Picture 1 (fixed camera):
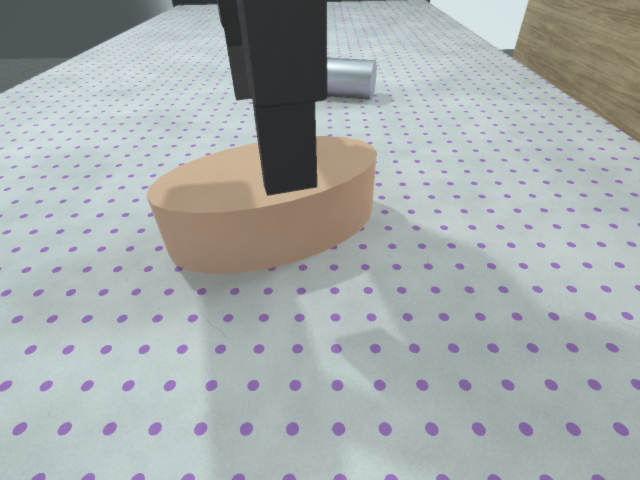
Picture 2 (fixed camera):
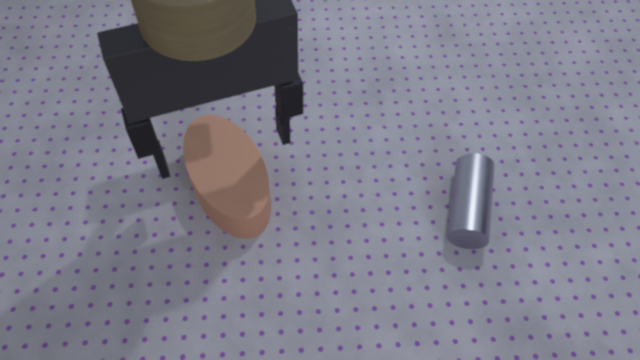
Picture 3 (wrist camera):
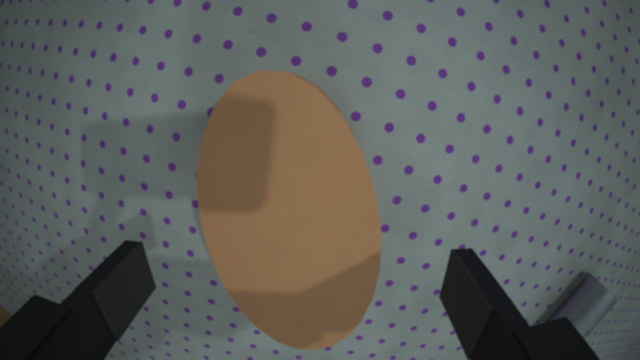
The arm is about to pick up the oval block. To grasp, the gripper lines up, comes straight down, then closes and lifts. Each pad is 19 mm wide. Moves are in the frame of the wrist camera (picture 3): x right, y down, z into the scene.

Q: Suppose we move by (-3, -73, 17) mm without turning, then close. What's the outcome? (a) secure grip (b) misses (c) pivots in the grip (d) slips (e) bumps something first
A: d

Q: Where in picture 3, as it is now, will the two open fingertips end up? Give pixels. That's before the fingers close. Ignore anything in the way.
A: (168, 65) and (415, 59)

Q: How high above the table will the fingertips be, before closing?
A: 15 mm

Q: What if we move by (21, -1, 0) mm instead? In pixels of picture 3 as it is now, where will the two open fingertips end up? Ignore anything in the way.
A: (204, 268) and (499, 264)

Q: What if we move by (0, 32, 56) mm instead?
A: (211, 296) and (396, 301)

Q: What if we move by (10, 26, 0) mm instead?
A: (183, 337) and (461, 340)

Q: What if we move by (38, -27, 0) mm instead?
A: (256, 183) and (541, 185)

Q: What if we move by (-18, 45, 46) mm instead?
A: (175, 320) and (362, 333)

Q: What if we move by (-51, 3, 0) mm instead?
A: (55, 255) and (276, 287)

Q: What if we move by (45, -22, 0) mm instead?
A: (281, 203) and (554, 200)
